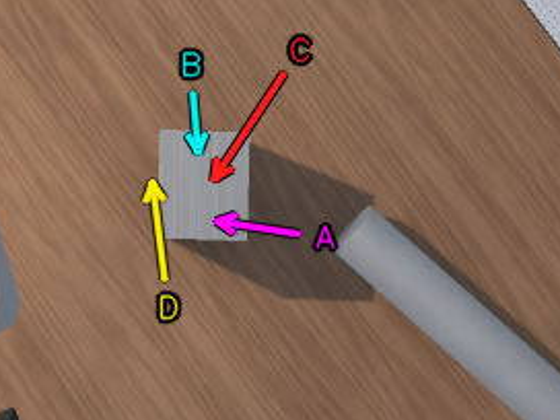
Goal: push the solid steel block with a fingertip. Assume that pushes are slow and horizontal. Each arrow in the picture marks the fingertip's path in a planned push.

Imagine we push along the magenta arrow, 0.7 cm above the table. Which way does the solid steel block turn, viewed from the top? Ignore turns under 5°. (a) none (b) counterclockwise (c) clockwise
c

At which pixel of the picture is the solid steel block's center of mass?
(200, 185)

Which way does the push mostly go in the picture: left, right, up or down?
left
